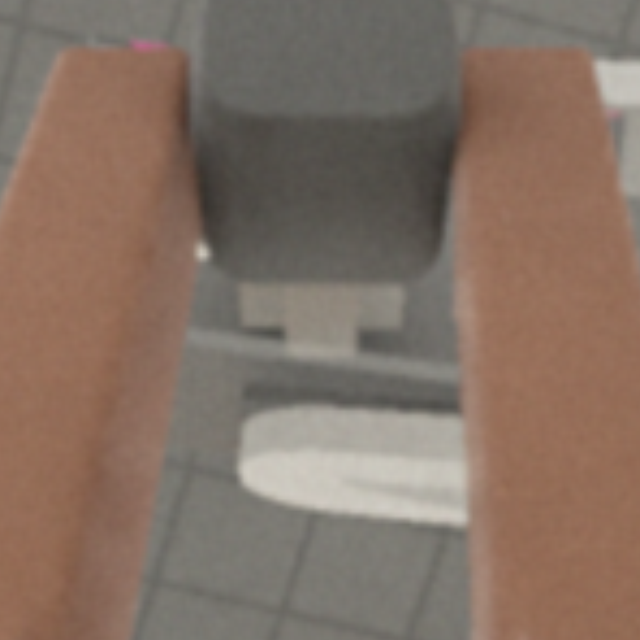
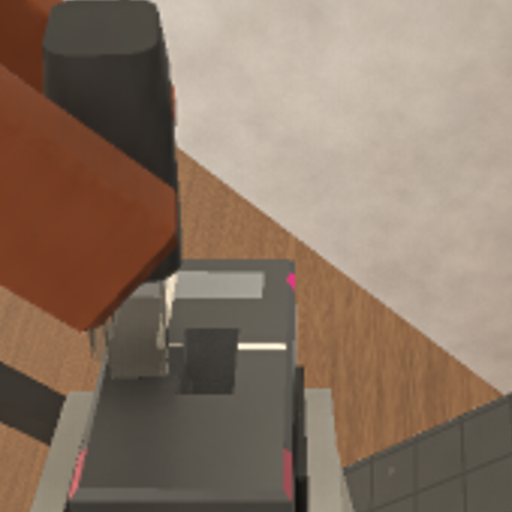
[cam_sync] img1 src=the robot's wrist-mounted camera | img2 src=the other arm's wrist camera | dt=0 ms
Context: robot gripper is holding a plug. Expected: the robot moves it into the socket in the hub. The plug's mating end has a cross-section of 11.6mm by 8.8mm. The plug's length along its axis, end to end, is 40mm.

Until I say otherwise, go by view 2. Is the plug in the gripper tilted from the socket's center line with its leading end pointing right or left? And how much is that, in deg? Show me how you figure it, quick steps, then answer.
Leading end at [140, 347]
30 mm back along its center line: [114, 122]
If it were straight, that would be at [108, 128]
The difference has a component of 6.4 px right
At about 10.01 px/mm, that's 6.4 / 10.01 = 0.6 mm
Its tail end leans asin(0.6 / 30) = 1° that way, so its leading end points left
Answer: Left, 1°
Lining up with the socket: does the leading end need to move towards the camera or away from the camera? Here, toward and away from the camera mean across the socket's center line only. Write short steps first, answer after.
View 2: leading end at [140, 347], socket at [208, 359]
View 1: leading end at [321, 286], socket at [344, 193]
Let g be the gap along the axis, d the offset away from view 2's camera, and s the offset to the right in view 2
s ≈ -8.0 mm
In view 2 it looks 2.3 mm out along the axis: 0.73 g + 0.68 d + 0.03 s = 2.3
In view 1 it looks -0.6 mm across the axis (right is positive): -0.98 d - 0.2 s = -0.6
Solving: g = 1.4 mm, d = 2.2 mm
Answer: Towards
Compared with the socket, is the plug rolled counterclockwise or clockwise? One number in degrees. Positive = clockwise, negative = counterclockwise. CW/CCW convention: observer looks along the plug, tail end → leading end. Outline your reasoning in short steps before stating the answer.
Across its leading end, its midline runs from [103, 349] to [176, 344]
Matched to the socket, that would run from [104, 346] to [176, 347]
So it's rolled about 7° counterclockwise
Answer: -7
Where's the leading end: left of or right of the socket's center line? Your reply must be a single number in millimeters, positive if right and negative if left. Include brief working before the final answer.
Leading end at [140, 347], socket at [208, 359]
Gap along the axis ≈ 1.4 mm
Pushed straight in, it lands at [141, 355]
Its miss has a component of 65.5 px left
Scale that way ≈ 8.23 px/mm
Offset = 65.5 / 8.23 = 8.0 mm
Answer: -8.0
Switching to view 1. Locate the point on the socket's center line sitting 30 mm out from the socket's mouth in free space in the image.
[371, 13]
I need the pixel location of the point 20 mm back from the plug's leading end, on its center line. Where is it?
[324, 176]
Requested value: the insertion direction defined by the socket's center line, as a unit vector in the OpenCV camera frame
[-0.08, 0.42, 0.91]
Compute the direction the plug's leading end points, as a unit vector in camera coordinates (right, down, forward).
[-0.04, 0.43, 0.90]
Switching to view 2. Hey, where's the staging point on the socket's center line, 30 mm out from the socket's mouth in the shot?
[189, 145]
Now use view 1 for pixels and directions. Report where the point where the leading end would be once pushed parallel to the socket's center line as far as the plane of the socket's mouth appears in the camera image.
[320, 293]
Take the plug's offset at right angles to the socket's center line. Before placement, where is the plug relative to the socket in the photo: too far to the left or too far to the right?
It's too far to the left.
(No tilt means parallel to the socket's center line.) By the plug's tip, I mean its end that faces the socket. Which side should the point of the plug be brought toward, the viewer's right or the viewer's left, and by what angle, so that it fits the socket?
The viewer's left, 3°
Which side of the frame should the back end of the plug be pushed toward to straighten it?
Right
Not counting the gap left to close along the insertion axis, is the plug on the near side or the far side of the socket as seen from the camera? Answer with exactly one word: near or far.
near
